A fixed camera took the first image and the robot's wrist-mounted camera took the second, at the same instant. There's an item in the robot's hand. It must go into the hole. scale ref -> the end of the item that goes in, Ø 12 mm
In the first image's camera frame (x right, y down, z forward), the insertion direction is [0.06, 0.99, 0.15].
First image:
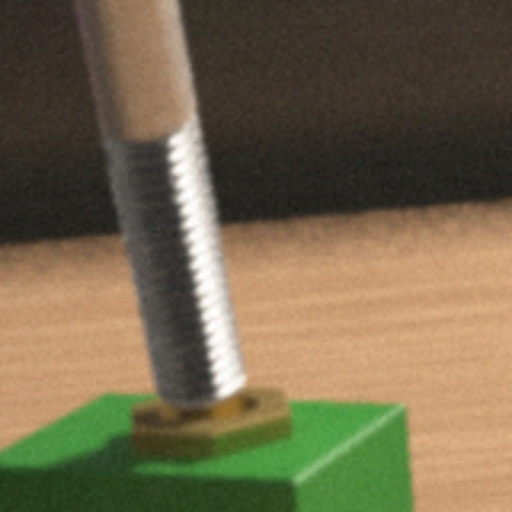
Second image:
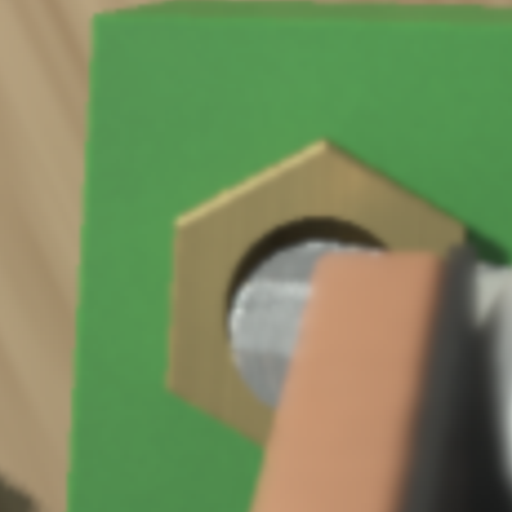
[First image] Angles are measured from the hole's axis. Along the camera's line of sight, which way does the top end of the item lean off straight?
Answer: Toward the camera

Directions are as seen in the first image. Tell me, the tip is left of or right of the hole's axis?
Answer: left

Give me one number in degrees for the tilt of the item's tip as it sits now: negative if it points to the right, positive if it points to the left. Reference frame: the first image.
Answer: -5°

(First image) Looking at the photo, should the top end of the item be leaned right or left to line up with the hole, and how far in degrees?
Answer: Right, 5°
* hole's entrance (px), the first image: (209, 407)
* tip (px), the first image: (200, 384)
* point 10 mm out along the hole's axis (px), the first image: (202, 332)
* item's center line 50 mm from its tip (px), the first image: (133, 37)
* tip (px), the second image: (313, 329)
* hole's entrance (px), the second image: (316, 308)
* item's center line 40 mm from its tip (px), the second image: (503, 381)
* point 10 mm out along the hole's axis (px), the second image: (308, 329)
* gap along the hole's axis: 3.0 mm
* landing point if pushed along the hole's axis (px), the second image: (315, 322)
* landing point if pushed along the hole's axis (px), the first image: (202, 407)
